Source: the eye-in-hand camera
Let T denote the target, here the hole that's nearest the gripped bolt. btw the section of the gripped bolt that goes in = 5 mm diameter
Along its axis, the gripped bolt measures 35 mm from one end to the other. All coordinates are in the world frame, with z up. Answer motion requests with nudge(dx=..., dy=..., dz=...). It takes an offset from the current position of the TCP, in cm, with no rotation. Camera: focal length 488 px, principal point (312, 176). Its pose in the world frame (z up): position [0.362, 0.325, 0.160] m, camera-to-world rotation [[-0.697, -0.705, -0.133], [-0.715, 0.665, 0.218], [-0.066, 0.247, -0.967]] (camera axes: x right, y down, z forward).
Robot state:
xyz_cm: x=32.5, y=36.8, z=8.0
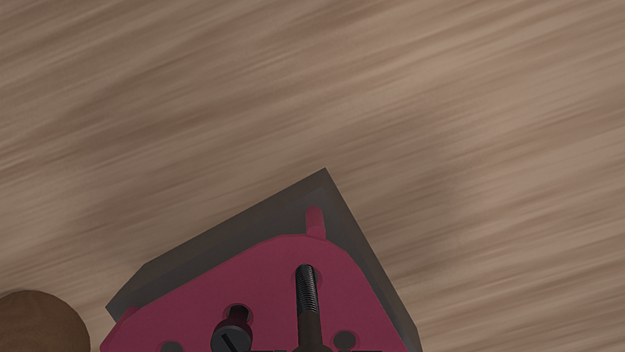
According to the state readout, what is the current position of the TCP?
x=32.5, y=36.8, z=8.0
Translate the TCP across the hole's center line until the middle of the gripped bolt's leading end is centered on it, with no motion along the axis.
nudge(dx=-0.3, dy=0.2, dz=0.0)
